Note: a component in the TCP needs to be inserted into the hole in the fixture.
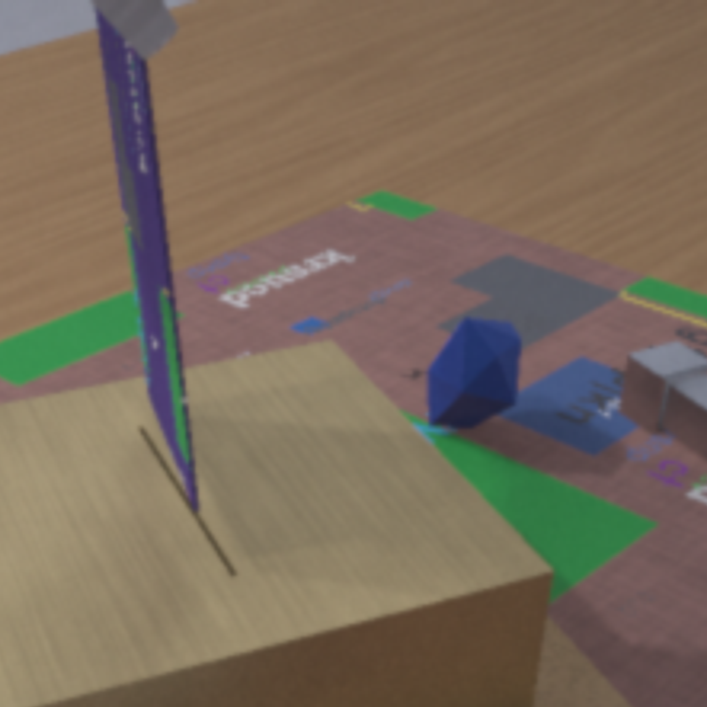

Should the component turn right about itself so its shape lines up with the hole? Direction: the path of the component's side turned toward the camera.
Yes

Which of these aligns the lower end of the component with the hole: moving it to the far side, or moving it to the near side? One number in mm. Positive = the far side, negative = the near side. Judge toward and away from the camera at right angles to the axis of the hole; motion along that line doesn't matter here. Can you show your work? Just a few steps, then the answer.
Leading end at x=172, y=450, hole at x=183, y=495
Gap along the axis ≈ 6.1 mm
Pushed straight in, it lands at x=174, y=480
Its miss has a component of 16.2 px to the far side
Scale that way ≈ 2.9 px/mm
Offset = 16.2 / 2.9 = 5.6 mm
=> -5.6

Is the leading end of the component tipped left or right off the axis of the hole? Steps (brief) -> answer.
Leading end at x=172, y=450
50 mm back along its center line: x=132, y=145
If it were straight, that would be at x=142, y=154
The difference has a component of 9.6 px left
At about 6.53 px/mm, that's 9.6 / 6.53 = 1.5 mm
Its top leans asin(1.5 / 50) = 2° that way, so its leading end points right
=> Right

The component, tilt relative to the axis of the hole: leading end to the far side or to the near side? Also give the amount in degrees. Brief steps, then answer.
If it were straight, the component would be seen about 61° from end-on
It's seen about 68° from end-on
Its top leans 68 - 61 = 7° to the far side, so its leading end points to the near side
=> Near side, 7 degrees

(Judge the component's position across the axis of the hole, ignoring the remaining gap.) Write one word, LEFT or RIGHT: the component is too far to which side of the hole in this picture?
LEFT
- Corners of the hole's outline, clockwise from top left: x=139, y=430, x=145, y=429, x=236, y=571, x=229, y=573
